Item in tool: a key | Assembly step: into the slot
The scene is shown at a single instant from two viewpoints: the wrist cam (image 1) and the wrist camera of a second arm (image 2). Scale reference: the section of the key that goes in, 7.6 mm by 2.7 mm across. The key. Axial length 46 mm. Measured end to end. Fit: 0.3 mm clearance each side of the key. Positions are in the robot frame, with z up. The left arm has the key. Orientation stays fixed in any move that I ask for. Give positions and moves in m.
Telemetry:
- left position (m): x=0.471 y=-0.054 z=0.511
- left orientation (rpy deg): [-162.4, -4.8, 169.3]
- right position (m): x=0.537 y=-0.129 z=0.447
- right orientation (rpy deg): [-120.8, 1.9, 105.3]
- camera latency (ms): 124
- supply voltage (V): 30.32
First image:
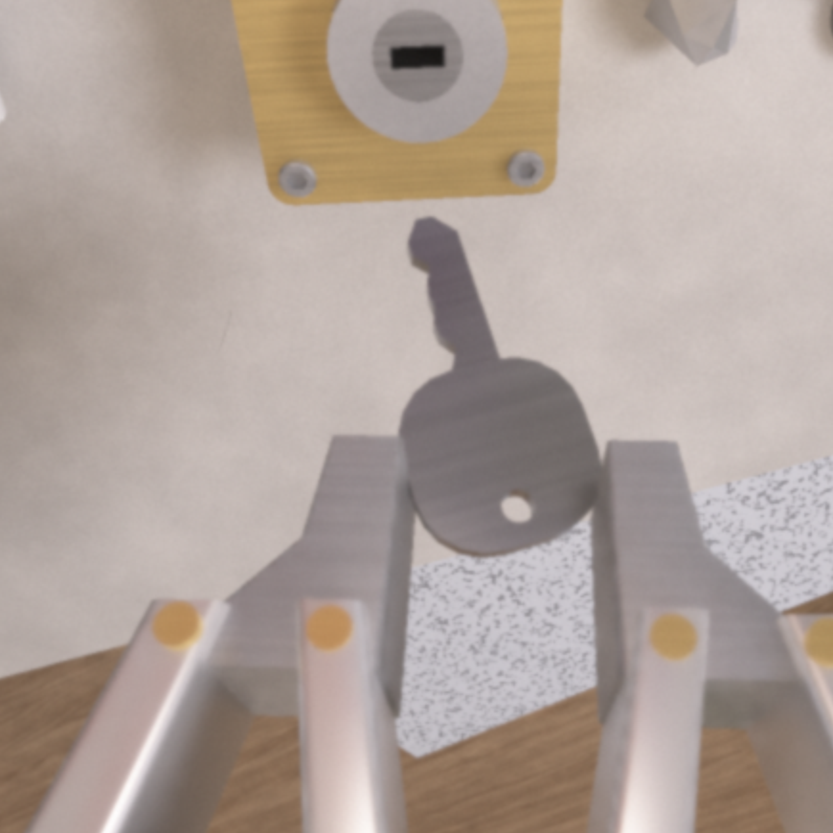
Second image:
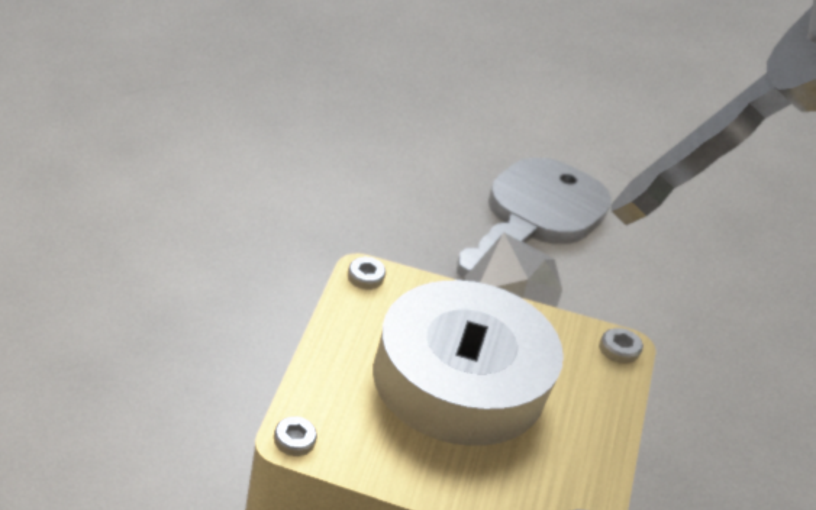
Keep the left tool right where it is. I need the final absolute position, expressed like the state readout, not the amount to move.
x=0.471 y=-0.054 z=0.511

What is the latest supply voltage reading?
30.32 V
